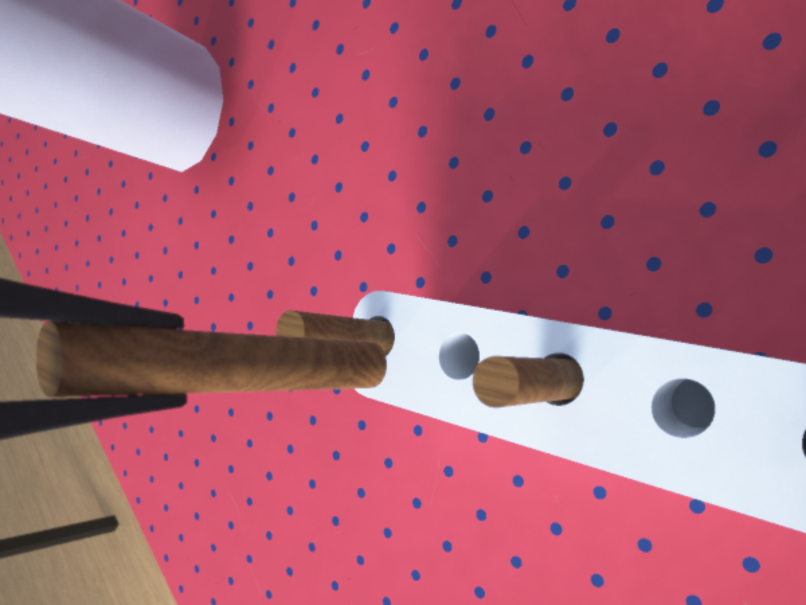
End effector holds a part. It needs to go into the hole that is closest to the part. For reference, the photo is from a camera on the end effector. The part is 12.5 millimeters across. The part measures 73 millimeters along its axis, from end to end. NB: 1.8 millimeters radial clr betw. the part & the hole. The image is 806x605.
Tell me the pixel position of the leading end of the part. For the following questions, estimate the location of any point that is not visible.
[370, 365]
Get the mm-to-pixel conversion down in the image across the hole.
3.0
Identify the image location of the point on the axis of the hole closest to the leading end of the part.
[373, 352]
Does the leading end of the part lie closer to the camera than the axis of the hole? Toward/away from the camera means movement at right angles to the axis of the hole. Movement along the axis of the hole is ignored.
No
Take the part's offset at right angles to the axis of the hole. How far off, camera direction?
1.1 mm too far from the camera.
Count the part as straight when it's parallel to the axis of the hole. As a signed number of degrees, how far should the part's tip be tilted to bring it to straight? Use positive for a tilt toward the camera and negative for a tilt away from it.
-6°
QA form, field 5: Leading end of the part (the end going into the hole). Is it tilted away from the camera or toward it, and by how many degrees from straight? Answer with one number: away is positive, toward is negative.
-6°
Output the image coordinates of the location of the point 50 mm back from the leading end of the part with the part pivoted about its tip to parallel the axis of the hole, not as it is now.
[200, 363]
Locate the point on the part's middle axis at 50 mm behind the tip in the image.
[186, 361]
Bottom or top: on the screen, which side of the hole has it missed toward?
bottom
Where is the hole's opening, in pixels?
[458, 356]
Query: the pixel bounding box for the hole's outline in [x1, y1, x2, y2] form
[438, 332, 479, 380]
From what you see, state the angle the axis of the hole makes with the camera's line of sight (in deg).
31°
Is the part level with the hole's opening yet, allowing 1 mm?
No
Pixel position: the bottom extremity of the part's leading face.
[369, 388]
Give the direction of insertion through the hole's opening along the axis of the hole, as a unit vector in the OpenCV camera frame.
[0.53, -0.02, 0.85]
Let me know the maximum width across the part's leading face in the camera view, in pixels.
46 px
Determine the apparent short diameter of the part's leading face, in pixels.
32 px
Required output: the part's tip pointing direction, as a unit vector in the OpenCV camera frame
[0.61, -0.02, 0.79]
